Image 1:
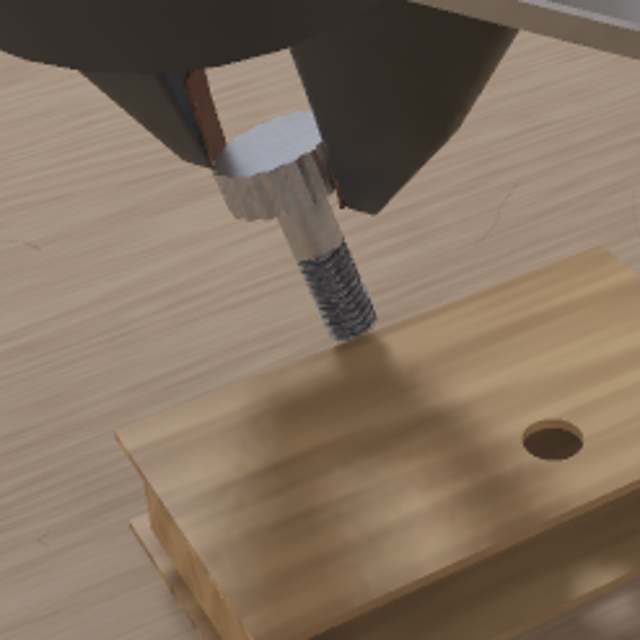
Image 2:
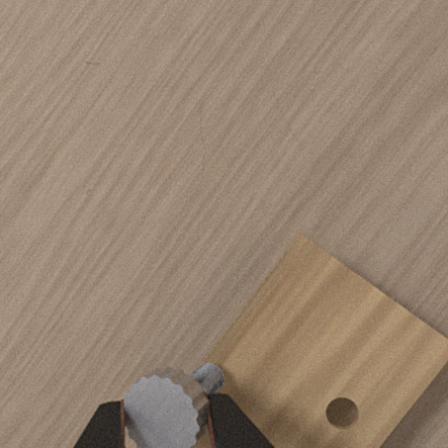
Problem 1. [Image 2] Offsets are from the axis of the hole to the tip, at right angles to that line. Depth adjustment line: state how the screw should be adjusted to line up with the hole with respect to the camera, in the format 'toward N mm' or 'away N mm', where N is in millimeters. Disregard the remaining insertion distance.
away 17.2 mm
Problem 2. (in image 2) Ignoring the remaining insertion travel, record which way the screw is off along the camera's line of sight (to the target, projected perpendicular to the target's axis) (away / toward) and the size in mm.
Toward, 17.2 mm
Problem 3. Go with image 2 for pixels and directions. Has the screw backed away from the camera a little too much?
No
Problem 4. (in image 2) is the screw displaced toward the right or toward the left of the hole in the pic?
toward the left
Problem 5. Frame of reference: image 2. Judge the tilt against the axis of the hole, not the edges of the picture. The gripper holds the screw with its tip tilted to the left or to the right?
The tip is tilted to the right.
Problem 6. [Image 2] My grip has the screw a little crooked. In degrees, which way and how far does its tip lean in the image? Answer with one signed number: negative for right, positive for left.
-19°
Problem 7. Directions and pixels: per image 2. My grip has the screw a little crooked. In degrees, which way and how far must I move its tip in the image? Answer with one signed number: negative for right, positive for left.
19°
